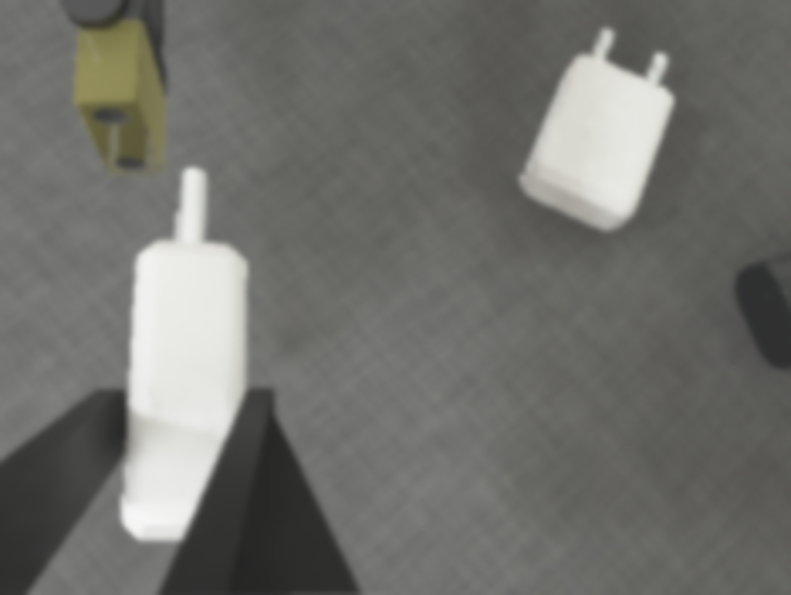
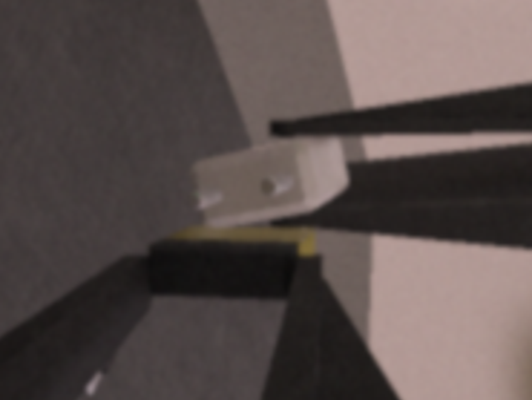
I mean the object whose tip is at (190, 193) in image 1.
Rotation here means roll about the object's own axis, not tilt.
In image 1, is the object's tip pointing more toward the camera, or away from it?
away

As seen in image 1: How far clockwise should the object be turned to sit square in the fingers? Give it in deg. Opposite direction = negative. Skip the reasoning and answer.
-12

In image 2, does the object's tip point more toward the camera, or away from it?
toward

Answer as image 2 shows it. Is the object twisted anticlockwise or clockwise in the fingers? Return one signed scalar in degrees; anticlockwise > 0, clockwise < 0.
12
